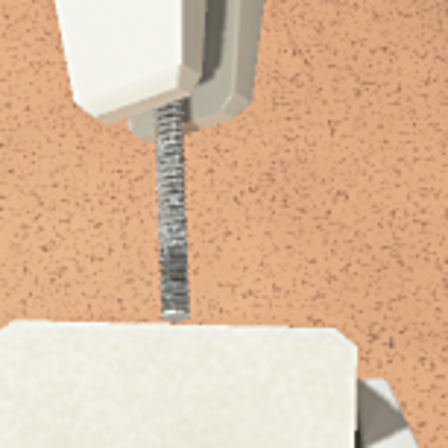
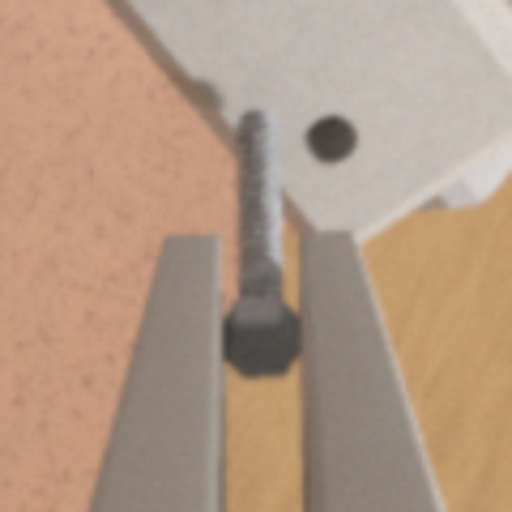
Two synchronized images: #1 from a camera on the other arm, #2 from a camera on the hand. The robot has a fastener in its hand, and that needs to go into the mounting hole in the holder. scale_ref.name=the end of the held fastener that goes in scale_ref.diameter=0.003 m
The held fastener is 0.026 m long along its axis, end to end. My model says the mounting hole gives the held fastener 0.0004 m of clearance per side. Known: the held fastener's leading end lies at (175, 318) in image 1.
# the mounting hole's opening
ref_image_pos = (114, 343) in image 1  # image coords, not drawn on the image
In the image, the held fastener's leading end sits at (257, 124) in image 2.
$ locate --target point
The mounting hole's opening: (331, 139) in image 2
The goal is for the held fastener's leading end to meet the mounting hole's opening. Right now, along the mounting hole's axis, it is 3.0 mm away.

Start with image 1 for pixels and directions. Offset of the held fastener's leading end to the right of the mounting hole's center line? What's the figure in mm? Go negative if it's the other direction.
6

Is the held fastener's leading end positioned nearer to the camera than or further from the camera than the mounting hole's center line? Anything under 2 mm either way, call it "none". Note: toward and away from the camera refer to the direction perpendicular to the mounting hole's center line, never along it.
further

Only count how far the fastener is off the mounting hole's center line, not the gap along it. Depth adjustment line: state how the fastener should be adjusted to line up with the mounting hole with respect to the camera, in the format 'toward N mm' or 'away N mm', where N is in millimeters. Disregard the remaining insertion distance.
toward 3 mm

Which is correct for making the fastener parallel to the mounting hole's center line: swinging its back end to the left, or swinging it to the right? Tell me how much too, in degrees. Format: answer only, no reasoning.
4° right

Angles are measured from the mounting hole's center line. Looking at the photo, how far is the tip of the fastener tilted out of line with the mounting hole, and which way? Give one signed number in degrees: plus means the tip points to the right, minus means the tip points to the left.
4°

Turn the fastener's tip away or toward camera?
away

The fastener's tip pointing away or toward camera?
toward

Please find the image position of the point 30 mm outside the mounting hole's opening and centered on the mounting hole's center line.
(125, 29)

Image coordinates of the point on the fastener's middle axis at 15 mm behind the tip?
(170, 169)

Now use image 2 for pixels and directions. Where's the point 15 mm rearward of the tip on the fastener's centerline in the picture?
(260, 247)

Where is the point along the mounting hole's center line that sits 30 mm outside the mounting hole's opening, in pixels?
(379, 346)

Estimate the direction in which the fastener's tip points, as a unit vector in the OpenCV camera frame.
[0.01, -0.60, 0.80]

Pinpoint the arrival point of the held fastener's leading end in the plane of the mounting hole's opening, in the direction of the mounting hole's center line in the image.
(254, 107)

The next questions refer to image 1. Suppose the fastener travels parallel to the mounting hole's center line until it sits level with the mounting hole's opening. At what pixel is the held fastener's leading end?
(174, 349)
